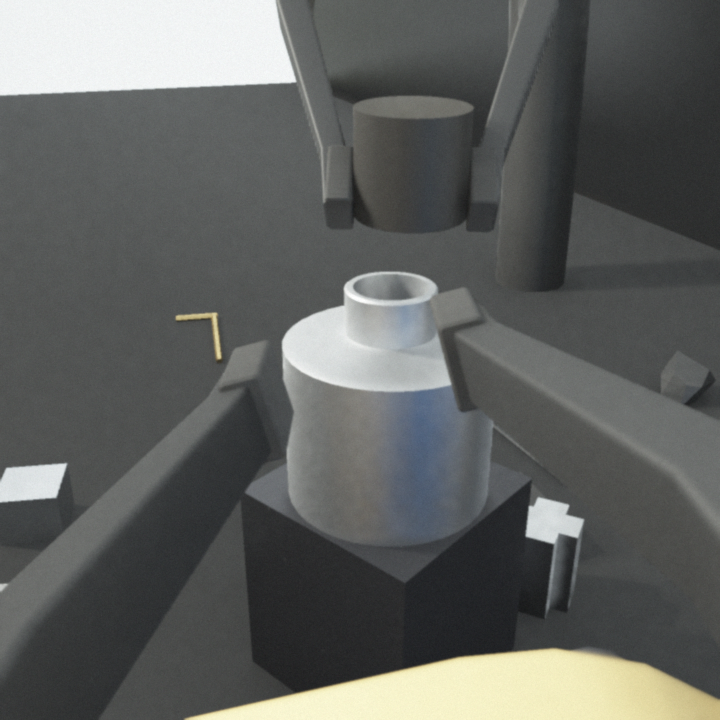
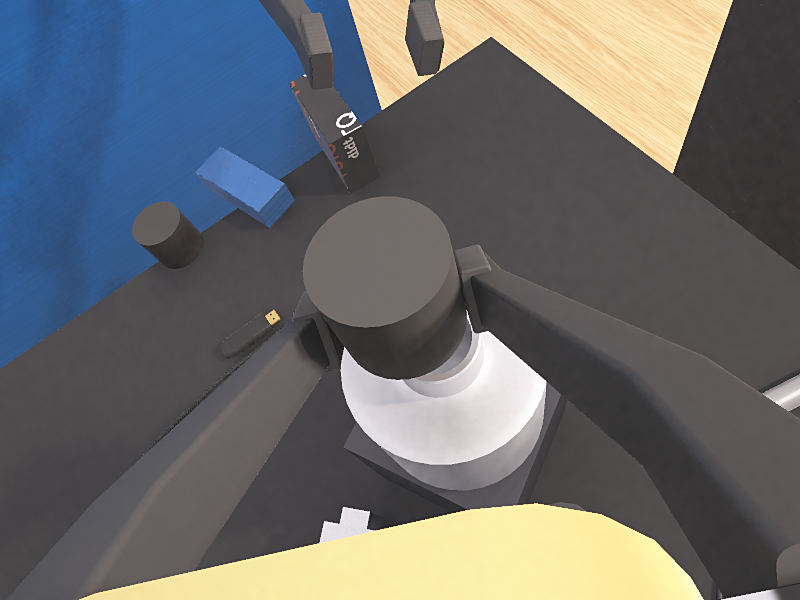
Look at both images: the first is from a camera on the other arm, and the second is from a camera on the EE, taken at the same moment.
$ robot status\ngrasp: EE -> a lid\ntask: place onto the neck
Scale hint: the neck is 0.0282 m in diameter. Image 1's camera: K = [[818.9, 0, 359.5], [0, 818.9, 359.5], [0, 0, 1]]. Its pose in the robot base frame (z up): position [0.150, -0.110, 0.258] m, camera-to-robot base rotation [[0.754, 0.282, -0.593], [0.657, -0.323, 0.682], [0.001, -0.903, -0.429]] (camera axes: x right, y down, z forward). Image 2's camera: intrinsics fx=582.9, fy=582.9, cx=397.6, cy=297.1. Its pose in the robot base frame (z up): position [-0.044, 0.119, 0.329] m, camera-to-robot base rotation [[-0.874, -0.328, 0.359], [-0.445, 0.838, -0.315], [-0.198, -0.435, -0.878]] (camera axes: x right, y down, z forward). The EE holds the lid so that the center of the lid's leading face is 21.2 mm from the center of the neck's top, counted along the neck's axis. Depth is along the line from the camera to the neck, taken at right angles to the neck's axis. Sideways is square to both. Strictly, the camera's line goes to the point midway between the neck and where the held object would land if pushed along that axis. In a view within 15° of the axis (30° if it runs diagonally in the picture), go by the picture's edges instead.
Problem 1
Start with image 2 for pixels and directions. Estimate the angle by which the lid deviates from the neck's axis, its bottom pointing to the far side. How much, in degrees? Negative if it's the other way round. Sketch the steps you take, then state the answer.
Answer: If it were straight, the lid would be seen about 26° from end-on
It's seen about 28° from end-on
Its rear end leans 28 - 26 = 2° to the far side, so its bottom points to the near side
Answer: -2
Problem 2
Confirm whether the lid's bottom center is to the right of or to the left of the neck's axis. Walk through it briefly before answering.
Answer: Bottom at [403, 320], neck at [432, 337]
Gap along the axis ≈ 21.2 mm
Pushed straight on, it lands at [417, 349]
Its miss has a component of 18.6 px left
Scale that way ≈ 3.42 px/mm
Offset = 18.6 / 3.42 = 5.4 mm
Answer: left
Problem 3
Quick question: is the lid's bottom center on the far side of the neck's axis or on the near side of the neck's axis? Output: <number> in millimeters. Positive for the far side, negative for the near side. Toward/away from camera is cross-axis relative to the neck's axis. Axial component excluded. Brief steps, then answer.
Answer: Image 2: bottom at [403, 320], neck at [432, 337]
Image 1: bottom at [410, 215], neck at [391, 286]
Let g be the gap along the axis, d the offset away from image 2's camera, and s the offset to the right in image 2
s ≈ -5.4 mm
In image 2 it looks 6.8 mm out along the axis: 0.4 g + 0.92 d + 0.04 s = 6.8
In image 1 it looks 20.7 mm out along the axis: 0.94 g - 0.34 d - 0.05 s = 20.7
Solving: g = 21.2 mm, d = -1.6 mm
Answer: -1.6
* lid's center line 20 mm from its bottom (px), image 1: [412, 146]
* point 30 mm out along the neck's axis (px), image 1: [392, 187]
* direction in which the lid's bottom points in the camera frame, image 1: [0.00, 0.89, 0.46]
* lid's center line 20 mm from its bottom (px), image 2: [386, 282]
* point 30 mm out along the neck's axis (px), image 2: [415, 291]
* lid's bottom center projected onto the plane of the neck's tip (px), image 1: [408, 284]
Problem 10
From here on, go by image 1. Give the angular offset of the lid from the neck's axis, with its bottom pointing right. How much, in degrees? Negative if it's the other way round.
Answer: 0
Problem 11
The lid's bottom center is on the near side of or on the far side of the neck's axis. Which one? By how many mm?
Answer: far side, 2.5 mm
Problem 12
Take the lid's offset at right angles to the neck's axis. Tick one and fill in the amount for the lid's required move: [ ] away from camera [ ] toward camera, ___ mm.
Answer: Toward camera, 2.5 mm
